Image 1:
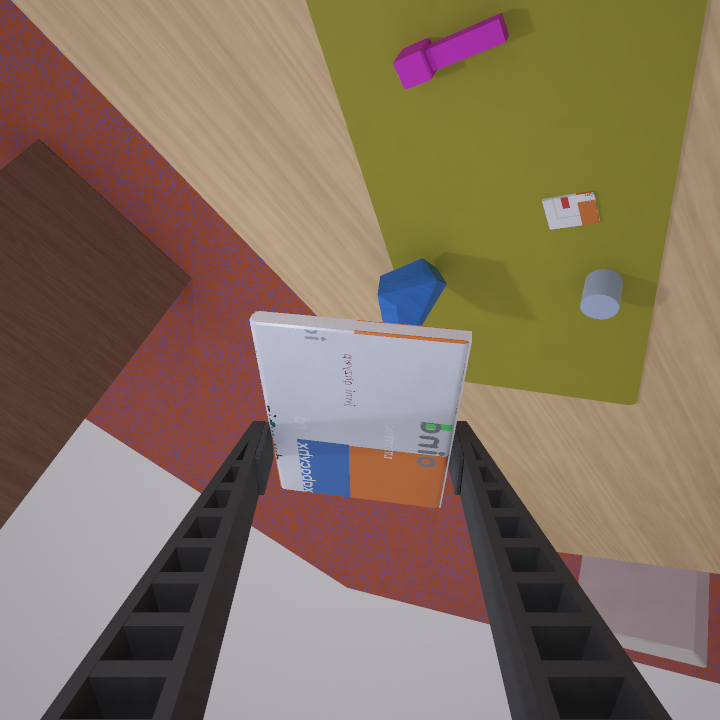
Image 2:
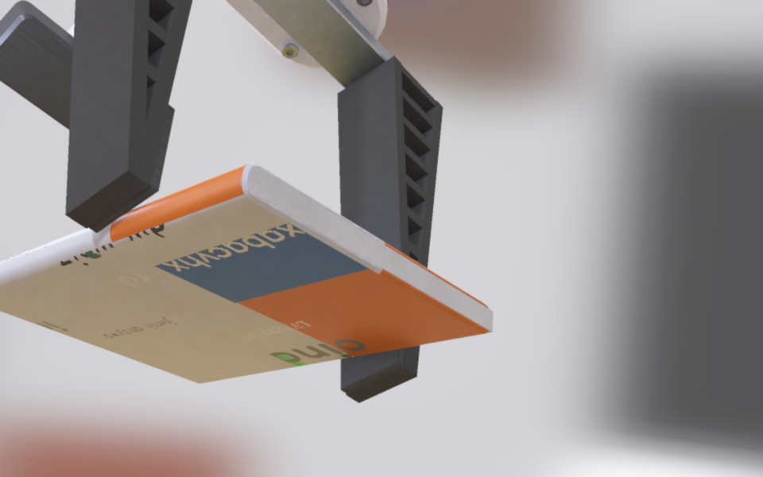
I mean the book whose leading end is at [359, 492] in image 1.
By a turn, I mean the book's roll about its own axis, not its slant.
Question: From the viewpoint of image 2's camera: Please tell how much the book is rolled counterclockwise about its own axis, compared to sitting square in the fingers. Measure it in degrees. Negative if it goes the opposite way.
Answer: +8
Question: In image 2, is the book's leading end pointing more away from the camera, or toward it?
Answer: Toward
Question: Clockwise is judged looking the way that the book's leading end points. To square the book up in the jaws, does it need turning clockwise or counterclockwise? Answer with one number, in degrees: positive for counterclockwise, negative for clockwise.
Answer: +8
